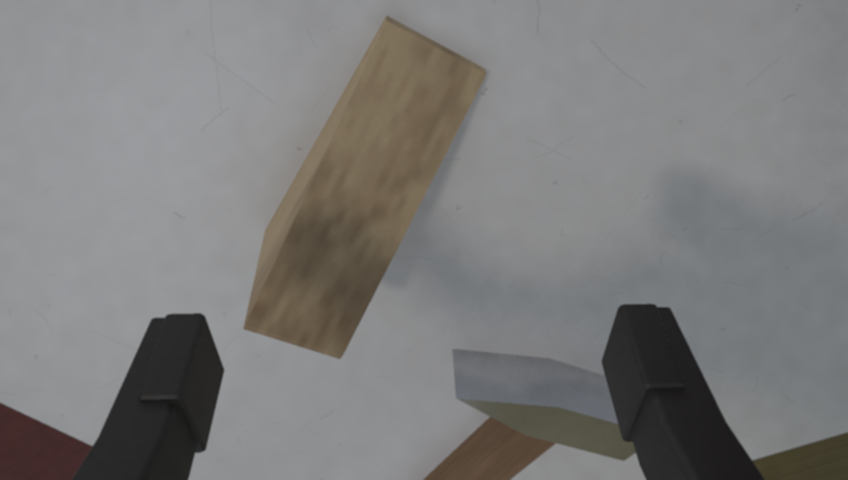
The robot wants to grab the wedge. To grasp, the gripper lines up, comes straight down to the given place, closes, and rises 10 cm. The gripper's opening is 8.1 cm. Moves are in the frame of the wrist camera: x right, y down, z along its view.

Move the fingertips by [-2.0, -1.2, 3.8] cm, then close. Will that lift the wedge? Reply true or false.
false

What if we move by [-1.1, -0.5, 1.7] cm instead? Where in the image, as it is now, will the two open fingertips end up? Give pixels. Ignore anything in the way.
[189, 309] and [540, 302]

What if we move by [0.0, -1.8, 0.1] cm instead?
[217, 252] and [607, 245]

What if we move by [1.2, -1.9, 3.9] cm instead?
[306, 248] and [610, 242]

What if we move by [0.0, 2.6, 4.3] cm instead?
[266, 412] and [564, 405]

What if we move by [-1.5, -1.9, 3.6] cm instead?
[202, 247] and [512, 241]

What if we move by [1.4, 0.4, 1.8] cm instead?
[299, 349] and [645, 341]
